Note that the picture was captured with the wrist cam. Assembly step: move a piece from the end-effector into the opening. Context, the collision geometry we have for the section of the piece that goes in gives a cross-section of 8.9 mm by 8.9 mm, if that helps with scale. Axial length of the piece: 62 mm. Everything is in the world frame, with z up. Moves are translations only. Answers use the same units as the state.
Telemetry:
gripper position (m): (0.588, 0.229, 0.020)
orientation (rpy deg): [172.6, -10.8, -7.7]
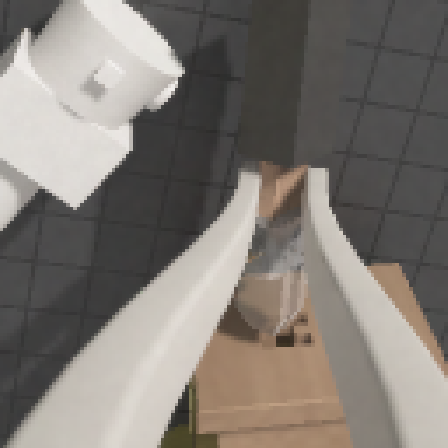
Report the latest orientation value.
[172.6, -10.8, -7.7]
